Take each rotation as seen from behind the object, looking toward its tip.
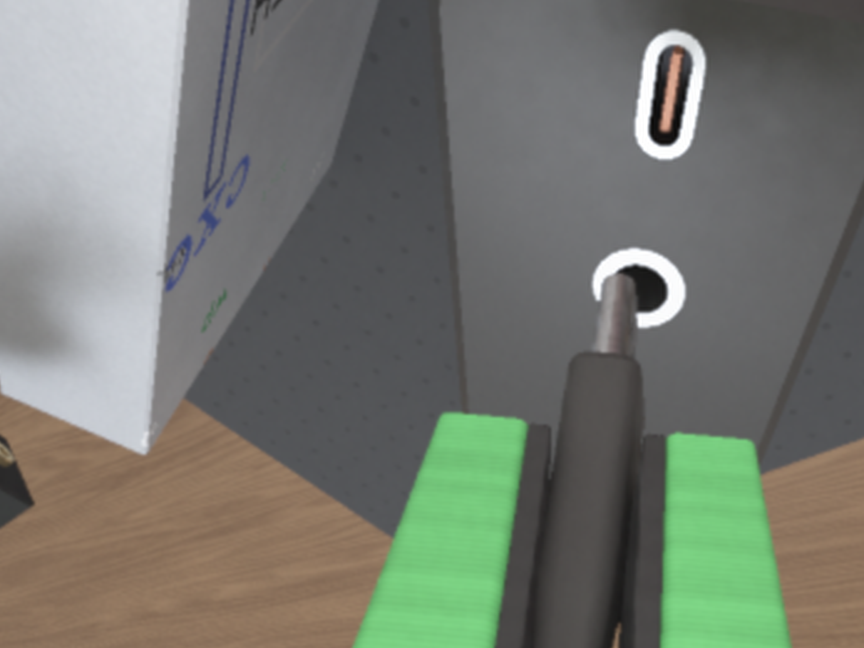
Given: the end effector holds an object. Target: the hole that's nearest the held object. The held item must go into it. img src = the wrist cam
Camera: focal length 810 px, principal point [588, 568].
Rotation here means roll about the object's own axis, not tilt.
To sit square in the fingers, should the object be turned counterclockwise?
no
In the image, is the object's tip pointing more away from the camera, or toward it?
away
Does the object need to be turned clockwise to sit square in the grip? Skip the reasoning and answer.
yes
